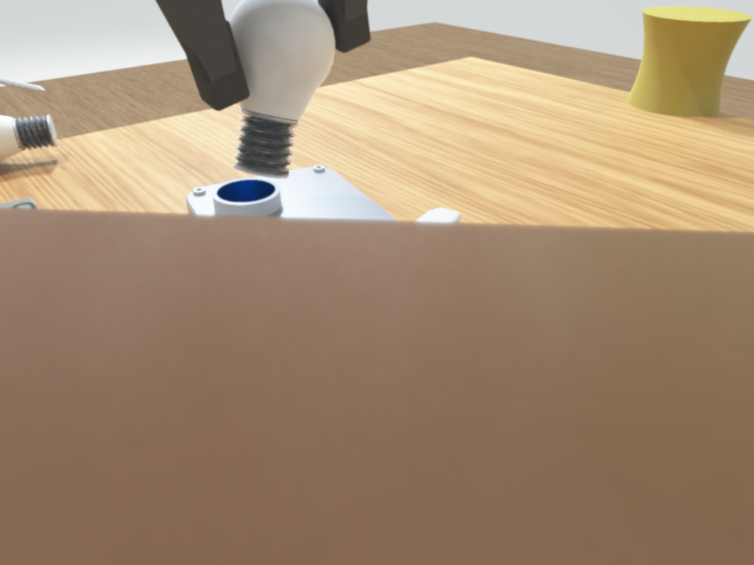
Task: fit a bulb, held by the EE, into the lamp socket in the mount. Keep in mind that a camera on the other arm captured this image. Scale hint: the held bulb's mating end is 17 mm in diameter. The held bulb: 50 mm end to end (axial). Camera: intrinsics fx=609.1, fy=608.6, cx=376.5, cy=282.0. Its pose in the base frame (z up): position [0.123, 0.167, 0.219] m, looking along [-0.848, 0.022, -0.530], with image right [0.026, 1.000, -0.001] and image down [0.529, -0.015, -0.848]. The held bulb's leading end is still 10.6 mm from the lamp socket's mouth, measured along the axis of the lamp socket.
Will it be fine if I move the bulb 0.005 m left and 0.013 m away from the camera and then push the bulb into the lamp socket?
Not yet. Tilt the bulb's upper end 15° left and 13° toward the camera, pivoting on its bottom. Then make that move, and push it straight in.

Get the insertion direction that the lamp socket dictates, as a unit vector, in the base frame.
[0.00, 0.00, -1.00]

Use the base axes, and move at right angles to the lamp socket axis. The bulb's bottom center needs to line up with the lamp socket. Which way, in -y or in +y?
-y

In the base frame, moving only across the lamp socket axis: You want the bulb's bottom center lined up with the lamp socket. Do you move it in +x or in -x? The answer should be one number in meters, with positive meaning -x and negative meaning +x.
0.012

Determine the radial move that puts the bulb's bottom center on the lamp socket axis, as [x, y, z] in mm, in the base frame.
[-11.6, -7.3, 0.0]

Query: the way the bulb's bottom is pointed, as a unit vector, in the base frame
[0.26, -0.22, -0.94]

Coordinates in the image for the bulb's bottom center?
[260, 172]

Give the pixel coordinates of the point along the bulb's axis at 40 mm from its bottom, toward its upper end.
[283, 28]

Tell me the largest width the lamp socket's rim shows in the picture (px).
59 px

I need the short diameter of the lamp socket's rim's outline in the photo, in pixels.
23 px

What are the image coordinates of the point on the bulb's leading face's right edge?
[286, 177]

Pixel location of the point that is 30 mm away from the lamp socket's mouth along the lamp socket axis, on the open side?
[234, 95]

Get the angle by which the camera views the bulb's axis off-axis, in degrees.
82°

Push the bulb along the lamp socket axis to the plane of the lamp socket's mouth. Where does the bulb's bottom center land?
[264, 205]

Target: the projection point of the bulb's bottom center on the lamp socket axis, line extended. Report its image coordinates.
[242, 158]
